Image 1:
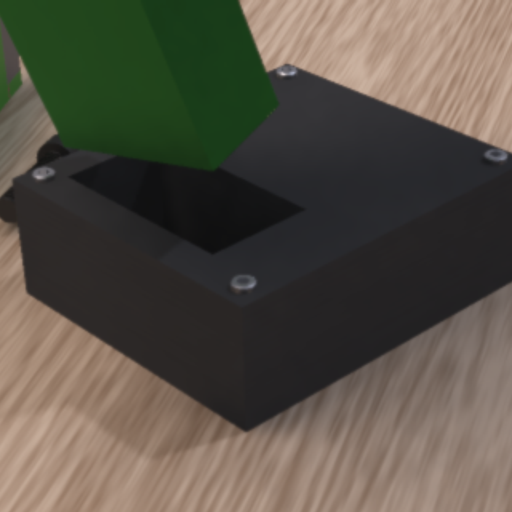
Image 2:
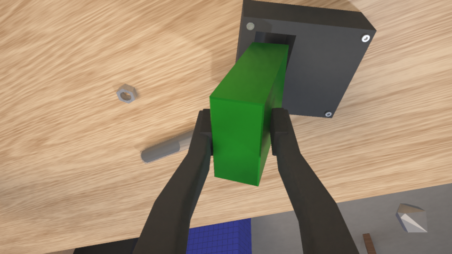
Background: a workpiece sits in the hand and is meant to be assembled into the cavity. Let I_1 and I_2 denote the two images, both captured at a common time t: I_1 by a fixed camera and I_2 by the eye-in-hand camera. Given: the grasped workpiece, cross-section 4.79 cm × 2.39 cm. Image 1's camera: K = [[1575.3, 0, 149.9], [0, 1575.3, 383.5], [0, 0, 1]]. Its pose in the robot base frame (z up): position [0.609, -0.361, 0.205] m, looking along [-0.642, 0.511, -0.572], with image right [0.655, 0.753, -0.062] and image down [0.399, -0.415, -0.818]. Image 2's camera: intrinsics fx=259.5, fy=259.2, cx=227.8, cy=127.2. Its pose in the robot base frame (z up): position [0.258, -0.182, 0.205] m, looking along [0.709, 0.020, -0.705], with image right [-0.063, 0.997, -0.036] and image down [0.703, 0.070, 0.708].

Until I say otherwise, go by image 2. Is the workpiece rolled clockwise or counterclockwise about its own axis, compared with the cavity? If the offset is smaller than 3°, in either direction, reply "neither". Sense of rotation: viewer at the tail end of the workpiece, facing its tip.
counterclockwise
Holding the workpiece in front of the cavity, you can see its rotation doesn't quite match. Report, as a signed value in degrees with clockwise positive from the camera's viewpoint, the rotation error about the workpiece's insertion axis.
-7.7 degrees
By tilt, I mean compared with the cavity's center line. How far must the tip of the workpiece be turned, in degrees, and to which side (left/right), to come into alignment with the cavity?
13.0 degrees, left
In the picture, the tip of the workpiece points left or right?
right
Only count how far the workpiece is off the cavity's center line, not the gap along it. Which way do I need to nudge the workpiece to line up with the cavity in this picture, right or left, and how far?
Right, 2 mm
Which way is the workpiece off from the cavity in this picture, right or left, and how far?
Left, 2 mm
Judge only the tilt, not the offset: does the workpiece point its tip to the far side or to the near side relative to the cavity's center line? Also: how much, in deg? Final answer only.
13.2° to the far side
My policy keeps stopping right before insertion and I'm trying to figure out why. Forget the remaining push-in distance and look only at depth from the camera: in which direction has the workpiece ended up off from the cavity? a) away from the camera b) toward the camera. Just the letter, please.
b
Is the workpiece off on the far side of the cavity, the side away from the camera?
No
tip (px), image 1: [169, 128]
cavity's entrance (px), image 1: [183, 192]
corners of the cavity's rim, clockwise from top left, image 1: [67, 176], [158, 138], [306, 209], [212, 254]
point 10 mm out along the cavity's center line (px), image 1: [181, 153]
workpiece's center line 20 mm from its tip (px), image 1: [136, 54]
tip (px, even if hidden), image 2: [267, 77]
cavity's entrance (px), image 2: [268, 66]
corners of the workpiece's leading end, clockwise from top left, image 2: [253, 42], [287, 45], [280, 107], [251, 103]
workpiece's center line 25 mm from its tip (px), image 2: [260, 92]
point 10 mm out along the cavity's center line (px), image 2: [269, 73]
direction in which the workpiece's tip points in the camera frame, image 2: [0.30, -0.55, 0.78]
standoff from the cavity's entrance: 16 mm
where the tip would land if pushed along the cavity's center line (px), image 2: [266, 64]
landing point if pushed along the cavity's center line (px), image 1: [173, 193]
